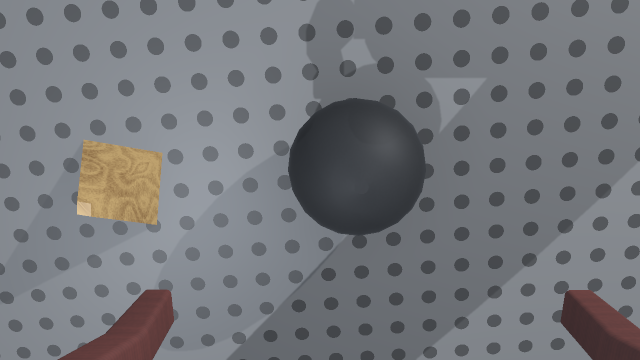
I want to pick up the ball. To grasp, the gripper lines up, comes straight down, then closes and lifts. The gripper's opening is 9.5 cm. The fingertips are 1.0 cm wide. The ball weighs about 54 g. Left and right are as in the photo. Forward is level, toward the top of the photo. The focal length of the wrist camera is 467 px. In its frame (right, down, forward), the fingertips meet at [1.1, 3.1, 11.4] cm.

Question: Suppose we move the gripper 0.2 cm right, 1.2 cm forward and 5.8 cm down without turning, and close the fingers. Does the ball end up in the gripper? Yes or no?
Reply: No

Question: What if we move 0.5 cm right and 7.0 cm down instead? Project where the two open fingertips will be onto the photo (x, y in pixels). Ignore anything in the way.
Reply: [243, 209] and [488, 209]
